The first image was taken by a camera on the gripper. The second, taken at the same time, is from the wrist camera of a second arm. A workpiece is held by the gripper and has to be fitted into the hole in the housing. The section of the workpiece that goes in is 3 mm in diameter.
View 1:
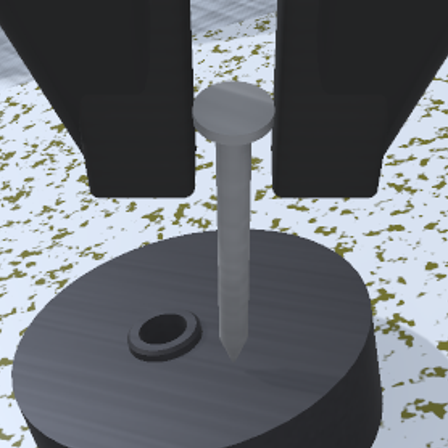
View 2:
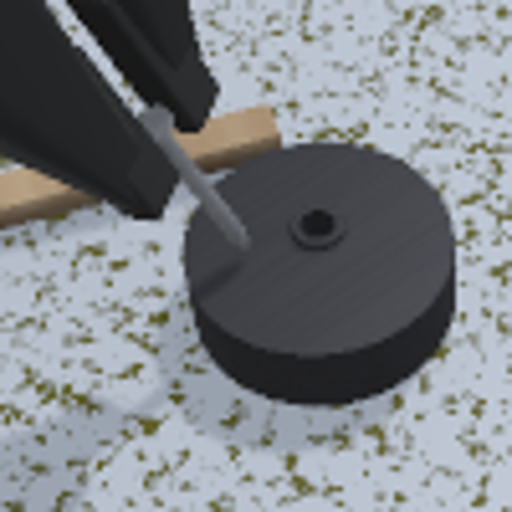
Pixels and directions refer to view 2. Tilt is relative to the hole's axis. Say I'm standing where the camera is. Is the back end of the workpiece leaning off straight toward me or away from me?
Toward

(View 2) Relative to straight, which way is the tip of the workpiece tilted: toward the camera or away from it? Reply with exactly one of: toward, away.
away

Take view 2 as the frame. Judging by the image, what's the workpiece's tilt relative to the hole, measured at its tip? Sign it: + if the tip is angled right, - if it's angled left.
18°

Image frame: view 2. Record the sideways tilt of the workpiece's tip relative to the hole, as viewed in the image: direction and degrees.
Right, 18°

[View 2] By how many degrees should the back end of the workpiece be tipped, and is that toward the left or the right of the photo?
18°, toward the right.

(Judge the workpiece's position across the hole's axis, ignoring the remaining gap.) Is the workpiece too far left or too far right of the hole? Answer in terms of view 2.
left

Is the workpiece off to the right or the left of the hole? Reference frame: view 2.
It's off to the left.

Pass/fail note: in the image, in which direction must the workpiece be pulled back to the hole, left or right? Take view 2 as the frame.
Right

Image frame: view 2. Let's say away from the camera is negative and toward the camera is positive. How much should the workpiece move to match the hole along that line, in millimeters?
-3 mm

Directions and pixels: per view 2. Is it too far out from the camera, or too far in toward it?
Too far in toward the camera, 3 mm.

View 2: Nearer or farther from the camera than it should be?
nearer
